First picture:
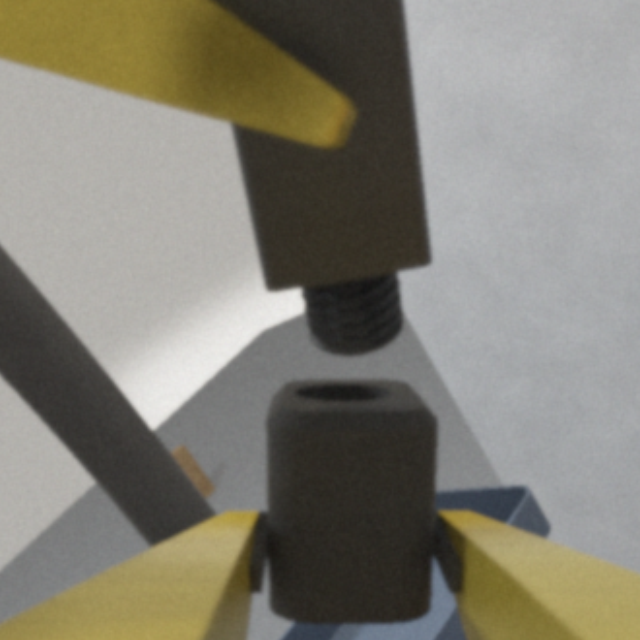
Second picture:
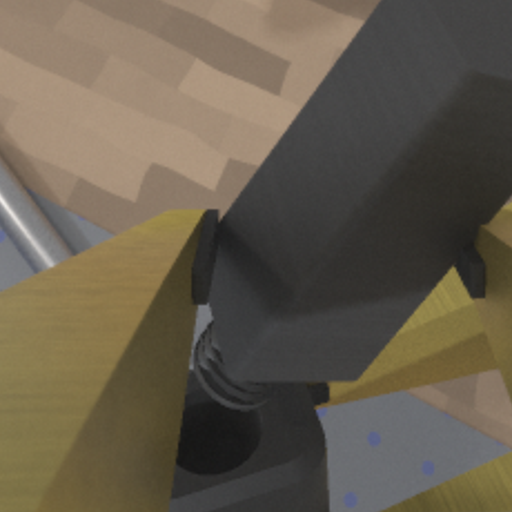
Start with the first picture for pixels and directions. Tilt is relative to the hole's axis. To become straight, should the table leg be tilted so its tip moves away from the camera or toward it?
It should be tilted so its tip moves toward the camera.
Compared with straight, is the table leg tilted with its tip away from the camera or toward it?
It's tilted with its tip away from the camera.
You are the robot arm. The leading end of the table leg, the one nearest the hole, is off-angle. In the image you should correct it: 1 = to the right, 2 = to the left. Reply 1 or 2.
2
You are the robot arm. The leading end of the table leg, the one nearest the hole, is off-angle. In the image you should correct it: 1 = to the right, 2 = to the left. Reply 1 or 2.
2
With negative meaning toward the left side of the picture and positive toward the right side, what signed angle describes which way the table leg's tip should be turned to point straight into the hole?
-8°
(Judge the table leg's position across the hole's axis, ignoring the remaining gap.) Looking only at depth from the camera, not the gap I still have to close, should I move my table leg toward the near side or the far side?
Toward the far side.
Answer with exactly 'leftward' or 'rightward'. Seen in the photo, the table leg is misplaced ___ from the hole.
rightward
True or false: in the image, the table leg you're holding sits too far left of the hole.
False
